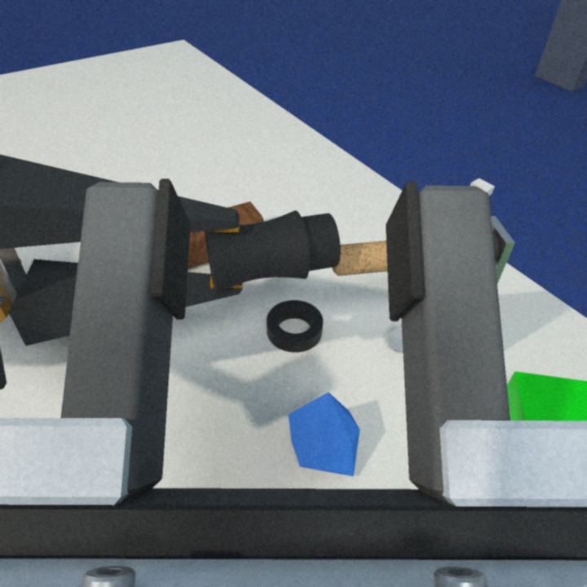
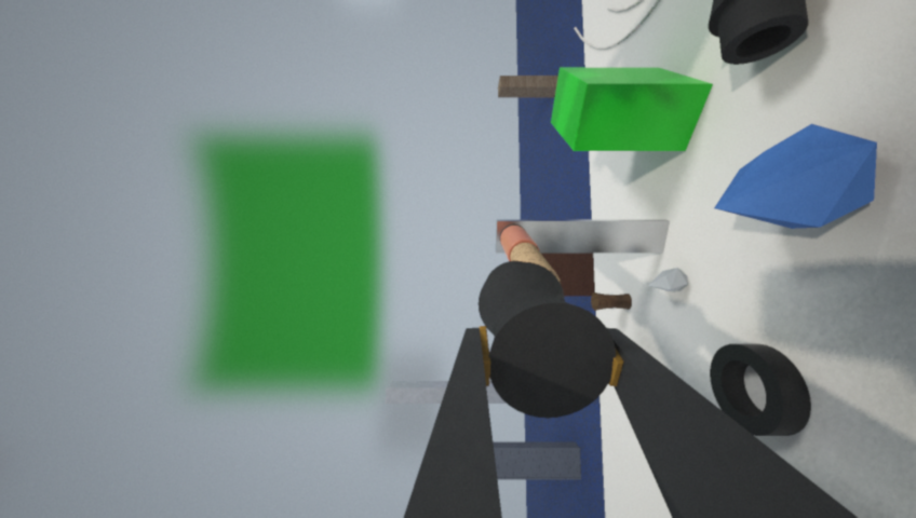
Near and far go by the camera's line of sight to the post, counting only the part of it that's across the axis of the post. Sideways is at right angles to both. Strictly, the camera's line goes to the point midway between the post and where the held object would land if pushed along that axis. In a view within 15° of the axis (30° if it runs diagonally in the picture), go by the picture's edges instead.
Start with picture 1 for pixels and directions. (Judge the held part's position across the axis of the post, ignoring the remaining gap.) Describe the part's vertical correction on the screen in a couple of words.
Move it down

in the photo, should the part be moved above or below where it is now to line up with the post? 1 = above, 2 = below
2

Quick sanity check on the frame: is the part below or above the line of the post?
Above

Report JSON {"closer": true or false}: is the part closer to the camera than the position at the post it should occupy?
{"closer": true}

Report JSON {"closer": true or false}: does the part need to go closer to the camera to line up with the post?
{"closer": false}

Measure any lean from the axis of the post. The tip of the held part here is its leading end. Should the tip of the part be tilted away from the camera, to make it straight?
No

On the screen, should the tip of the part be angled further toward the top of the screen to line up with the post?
No
